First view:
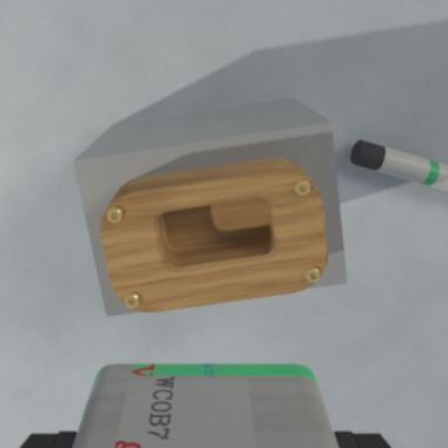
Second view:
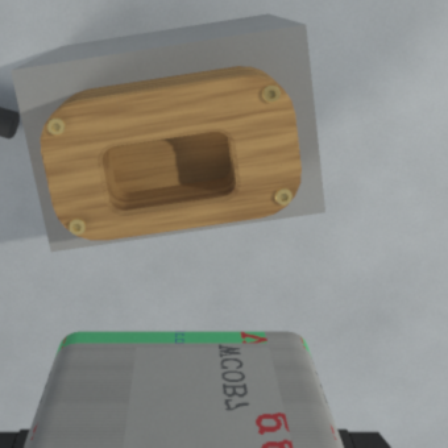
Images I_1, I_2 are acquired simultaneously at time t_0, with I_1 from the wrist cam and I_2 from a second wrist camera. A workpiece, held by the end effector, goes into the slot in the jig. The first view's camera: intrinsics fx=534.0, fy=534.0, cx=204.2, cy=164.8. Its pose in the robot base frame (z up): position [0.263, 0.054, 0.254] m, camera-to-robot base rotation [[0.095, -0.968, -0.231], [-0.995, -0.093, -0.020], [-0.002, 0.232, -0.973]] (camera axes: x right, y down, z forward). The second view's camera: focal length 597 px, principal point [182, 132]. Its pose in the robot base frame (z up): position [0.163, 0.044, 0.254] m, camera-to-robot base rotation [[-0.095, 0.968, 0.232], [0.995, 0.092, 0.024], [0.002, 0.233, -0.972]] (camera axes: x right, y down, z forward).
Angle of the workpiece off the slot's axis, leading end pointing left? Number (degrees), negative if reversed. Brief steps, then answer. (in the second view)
Leading end at [183, 382]
10 mm back along its center line: [183, 440]
If it were straight, that would be at [183, 440]
The difference has a component of 0.2 px left
At about 9.02 px/mm, that's 0.2 / 9.02 = 0.0 mm
Its tail end leans asin(0.0 / 10) = 0° that way
=> 0
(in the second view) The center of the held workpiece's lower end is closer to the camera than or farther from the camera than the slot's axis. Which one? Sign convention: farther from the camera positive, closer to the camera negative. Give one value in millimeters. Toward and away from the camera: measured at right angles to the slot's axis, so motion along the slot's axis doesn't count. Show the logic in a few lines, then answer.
The second view: leading end at [183, 382], slot at [169, 172]
The first view: leading end at [205, 409], slot at [217, 234]
Let g be the gap along the axis, d the offset away from the second view's camera, and s the offset to the right in the second view
s ≈ 3.4 mm
In the second view it looks 26.5 mm out along the axis: 0.3 g + 0.95 d - 0.04 s = 26.5
In the first view it looks 24.7 mm out along the axis: 0.36 g - 0.93 d - 0.08 s = 24.7
Solving: g = 78.1 mm, d = 3.4 mm
=> +3.4
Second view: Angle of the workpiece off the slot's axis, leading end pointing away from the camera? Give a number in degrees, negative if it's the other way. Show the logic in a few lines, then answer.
Leading end at [183, 382]
10 mm back along its center line: [183, 440]
If it were straight, that would be at [183, 440]
The difference has a component of 0.0 px closer to the camera
At about 7.69 px/mm, that's 0.0 / 7.69 = 0.0 mm
Its tail end leans asin(0.0 / 10) = 0° that way
=> 0
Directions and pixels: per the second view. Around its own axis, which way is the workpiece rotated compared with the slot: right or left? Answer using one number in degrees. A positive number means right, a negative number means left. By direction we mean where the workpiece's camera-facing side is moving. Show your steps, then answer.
Across its leading end, its midline runs from [67, 382] to [299, 382]
Matched to the slot, that would run from [69, 398] to [299, 367]
So it's rolled about 9° right
=> +9
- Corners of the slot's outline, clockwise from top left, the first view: [155, 214], [270, 197], [277, 254], [165, 270]
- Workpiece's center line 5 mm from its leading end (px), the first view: [205, 434]
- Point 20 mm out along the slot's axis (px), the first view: [218, 263]
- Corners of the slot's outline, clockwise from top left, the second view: [99, 149], [229, 130], [238, 195], [111, 214]
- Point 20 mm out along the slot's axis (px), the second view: [167, 200]
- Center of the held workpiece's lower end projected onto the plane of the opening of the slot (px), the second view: [182, 185]
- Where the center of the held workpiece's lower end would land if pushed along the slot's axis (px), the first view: [205, 223]
